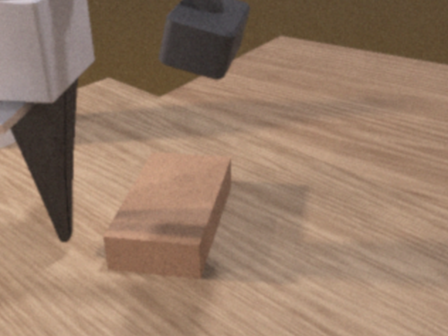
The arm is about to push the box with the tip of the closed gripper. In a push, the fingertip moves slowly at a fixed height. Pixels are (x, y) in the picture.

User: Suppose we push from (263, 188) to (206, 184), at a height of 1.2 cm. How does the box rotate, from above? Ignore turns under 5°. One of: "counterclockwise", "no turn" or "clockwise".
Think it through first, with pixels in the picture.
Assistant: In the picture, it goes mostly left.
The center of mass is at (173, 209).
The push's line passes above the center of mass.
Pushing left, above the center of mass, turns it counterclockwise.
Answer: counterclockwise
